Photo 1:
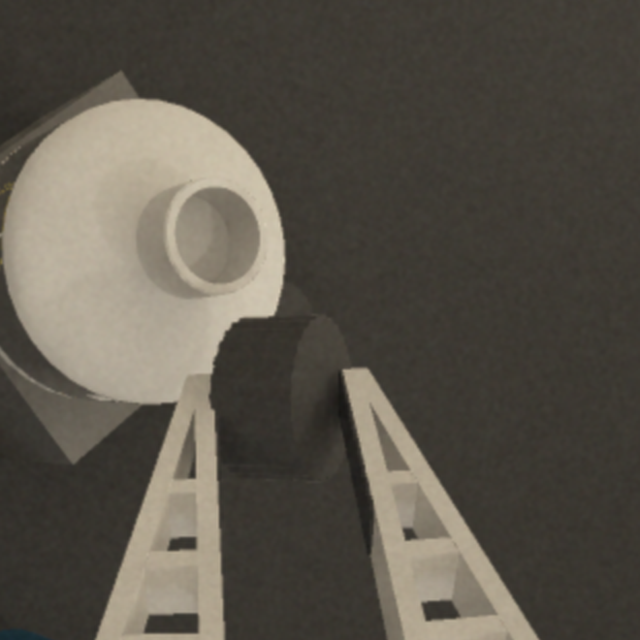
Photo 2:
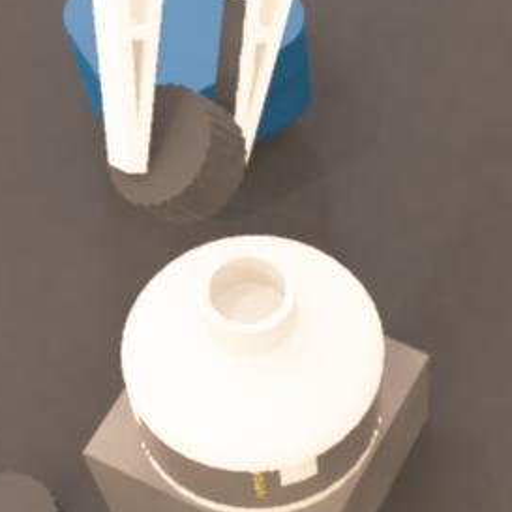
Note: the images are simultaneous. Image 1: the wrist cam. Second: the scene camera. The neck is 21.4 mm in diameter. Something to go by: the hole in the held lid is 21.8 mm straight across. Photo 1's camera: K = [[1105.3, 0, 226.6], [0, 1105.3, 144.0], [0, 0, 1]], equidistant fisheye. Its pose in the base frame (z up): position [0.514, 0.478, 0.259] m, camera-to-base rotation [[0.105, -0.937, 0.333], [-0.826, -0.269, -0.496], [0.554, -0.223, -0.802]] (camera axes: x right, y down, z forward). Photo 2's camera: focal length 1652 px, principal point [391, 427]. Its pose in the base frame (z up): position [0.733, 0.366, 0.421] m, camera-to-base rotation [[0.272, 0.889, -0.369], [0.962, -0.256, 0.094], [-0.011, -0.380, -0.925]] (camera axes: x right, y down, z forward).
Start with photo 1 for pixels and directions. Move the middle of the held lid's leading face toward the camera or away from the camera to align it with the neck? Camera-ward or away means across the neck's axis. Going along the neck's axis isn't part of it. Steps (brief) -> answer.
Photo 1: leading end at [247, 398], neck at [218, 235]
Photo 2: leading end at [195, 164], neck at [247, 289]
Let g be the gap along the axis, d the offset away from photo 1's camera, and s the offset downward in photo 1
s ≈ 28.5 mm
In photo 1 it looks -1.3 mm out along the axis: 0.51 g + 0.85 d - 0.12 s = -1.3
In photo 2 it looks 28.7 mm out along the axis: 0.52 g - 0.35 d + 0.78 s = 28.7
Solving: g = 10.1 mm, d = -3.5 mm
So: away

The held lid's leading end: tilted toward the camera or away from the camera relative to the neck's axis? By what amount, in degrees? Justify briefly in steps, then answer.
If it were straight, the held lid would be seen about 31° from end-on
It's seen about 64° from end-on
Its back end leans 64 - 31 = 33° away from the camera, so its leading end points toward the camera
So: toward, 33 degrees
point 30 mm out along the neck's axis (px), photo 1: [314, 213]
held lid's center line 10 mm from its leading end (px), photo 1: [302, 398]
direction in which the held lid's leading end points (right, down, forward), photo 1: [-0.89, 0.09, 0.44]
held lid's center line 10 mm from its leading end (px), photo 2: [168, 149]
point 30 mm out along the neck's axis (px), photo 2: [239, 213]
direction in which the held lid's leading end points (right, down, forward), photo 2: [0.47, 0.18, 0.86]
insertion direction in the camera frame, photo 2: [-0.02, 0.44, 0.90]
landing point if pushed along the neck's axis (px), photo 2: [199, 190]
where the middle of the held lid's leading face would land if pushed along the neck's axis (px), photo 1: [217, 397]

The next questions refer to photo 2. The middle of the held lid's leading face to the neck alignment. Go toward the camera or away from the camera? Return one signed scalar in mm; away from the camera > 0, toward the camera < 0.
-27.6

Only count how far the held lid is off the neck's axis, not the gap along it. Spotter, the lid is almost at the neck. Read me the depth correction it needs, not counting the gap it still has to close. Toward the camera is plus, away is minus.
+27.6 mm

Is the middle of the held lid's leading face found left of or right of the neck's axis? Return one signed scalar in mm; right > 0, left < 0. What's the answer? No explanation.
-7.9
